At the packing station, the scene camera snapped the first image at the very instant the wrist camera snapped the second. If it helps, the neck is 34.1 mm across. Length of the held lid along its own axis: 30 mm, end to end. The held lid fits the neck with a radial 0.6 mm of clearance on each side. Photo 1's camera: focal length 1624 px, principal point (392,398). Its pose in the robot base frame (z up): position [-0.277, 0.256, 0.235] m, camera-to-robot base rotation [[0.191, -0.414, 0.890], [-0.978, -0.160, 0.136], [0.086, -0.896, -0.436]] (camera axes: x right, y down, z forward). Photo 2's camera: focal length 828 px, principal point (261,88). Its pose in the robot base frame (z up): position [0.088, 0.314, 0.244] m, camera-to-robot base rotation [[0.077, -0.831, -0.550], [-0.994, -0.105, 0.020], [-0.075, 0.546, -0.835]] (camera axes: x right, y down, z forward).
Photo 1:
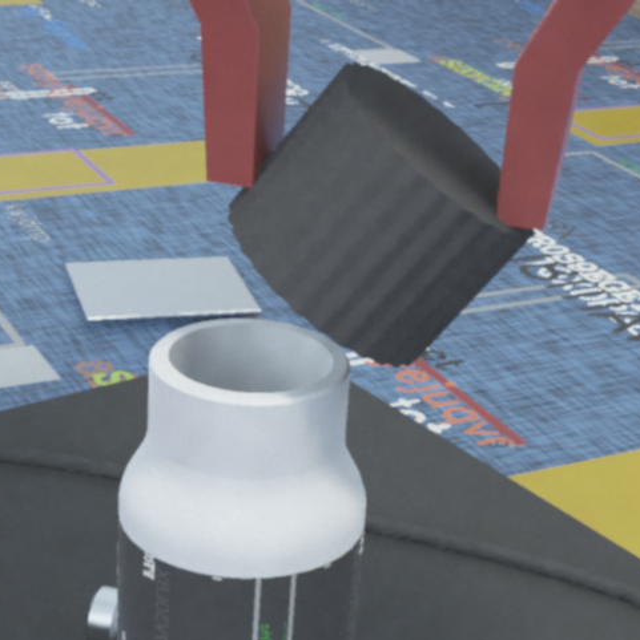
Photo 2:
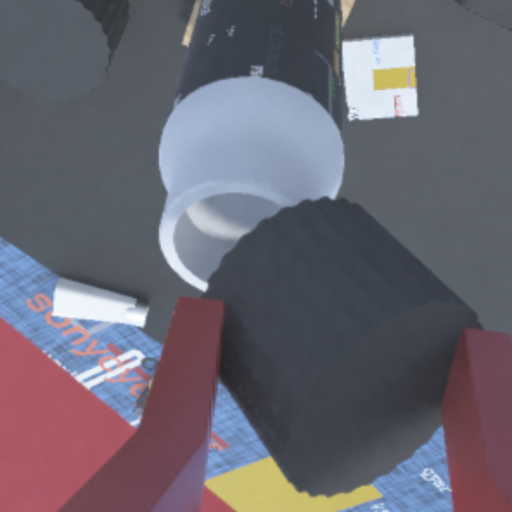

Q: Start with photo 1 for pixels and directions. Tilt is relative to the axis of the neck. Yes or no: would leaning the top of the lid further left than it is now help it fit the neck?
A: yes

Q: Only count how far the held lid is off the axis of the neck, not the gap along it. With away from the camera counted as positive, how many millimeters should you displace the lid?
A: -1.7 mm

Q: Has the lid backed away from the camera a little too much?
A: Yes

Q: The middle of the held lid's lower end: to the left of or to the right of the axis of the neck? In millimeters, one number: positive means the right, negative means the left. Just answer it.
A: 11.7

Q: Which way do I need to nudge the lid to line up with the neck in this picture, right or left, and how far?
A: Left, 11.7 mm

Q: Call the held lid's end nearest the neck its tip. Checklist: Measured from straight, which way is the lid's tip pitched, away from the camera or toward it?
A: The tip is pitched 3.6° away from the camera.

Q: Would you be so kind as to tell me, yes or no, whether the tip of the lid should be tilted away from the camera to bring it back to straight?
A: No

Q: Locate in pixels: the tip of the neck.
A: (251,357)

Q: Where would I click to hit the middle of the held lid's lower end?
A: (325,279)

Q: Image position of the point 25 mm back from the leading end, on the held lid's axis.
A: (421,170)

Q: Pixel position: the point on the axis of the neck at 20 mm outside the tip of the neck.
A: (256,247)

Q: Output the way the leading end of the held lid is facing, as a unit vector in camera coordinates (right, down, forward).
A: [-0.64, 0.68, 0.37]

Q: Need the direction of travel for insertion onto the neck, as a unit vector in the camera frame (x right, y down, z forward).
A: [-0.09, 0.90, 0.44]

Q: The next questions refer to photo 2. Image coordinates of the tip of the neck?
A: (239,244)

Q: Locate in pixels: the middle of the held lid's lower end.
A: (291,287)

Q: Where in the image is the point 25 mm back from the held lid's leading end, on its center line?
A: (371,380)

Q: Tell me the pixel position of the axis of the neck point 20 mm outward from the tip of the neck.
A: (229,319)

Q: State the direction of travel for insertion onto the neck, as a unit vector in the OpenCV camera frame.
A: [0.07, -0.55, 0.83]

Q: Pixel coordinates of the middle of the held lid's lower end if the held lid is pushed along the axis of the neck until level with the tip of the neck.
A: (294,235)

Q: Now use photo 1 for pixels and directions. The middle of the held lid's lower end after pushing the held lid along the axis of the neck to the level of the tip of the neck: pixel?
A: (319,357)

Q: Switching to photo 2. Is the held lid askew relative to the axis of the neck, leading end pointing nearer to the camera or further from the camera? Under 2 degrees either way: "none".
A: Further

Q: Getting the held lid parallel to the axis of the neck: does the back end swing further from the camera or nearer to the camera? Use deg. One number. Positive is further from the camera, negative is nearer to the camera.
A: 5.0

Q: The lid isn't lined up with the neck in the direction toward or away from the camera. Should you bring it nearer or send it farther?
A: Farther

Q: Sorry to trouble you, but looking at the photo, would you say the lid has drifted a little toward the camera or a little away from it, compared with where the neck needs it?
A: toward
